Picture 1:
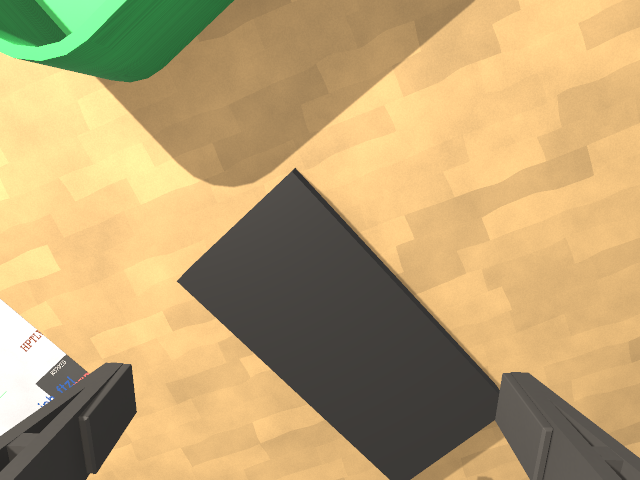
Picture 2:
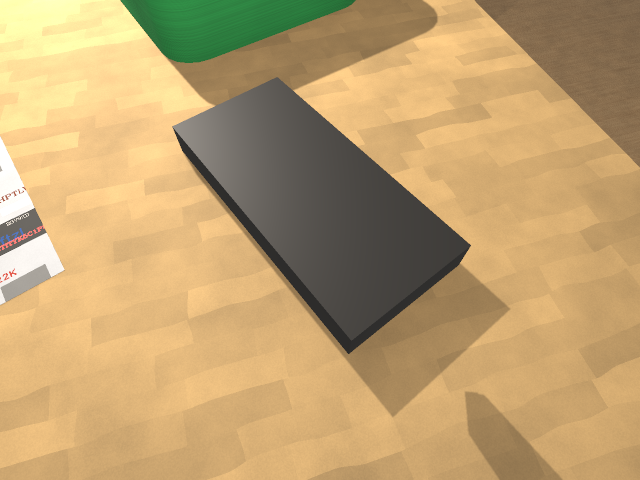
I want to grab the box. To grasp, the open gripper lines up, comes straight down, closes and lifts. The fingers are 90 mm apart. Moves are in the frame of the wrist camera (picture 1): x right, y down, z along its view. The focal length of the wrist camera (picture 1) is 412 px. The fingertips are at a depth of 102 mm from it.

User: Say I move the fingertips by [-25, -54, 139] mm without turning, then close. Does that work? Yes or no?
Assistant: No
